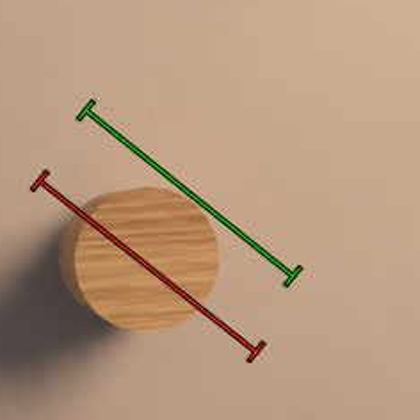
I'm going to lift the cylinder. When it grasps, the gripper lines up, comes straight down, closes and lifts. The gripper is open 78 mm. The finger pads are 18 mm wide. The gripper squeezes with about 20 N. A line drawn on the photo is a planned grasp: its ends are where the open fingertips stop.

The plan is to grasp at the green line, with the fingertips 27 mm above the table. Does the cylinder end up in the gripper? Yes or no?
No
